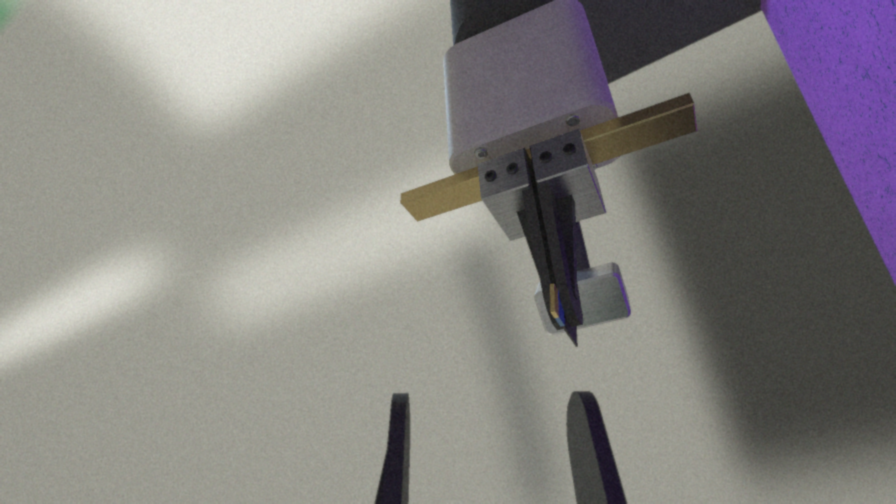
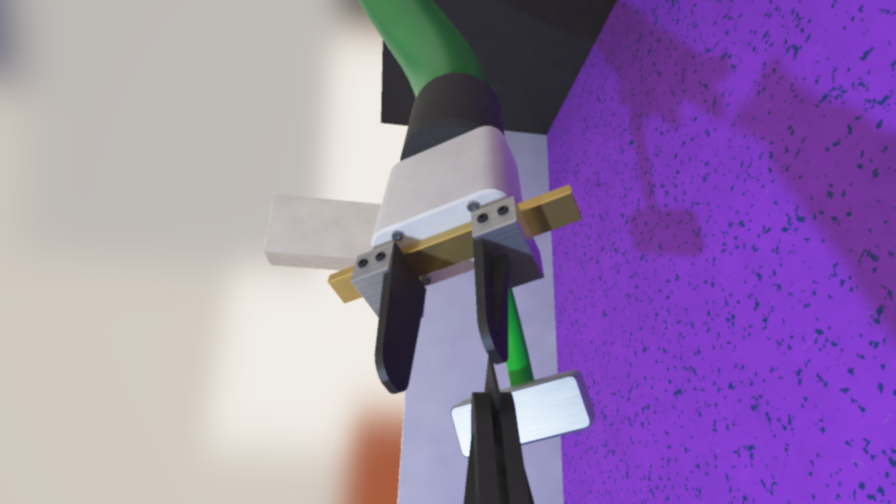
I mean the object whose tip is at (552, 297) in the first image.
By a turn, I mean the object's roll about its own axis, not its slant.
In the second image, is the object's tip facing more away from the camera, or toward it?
away
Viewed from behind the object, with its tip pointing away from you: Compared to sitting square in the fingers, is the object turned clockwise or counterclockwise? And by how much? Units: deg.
counterclockwise, 7°
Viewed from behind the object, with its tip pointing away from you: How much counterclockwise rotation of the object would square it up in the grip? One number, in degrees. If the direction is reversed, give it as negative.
-7
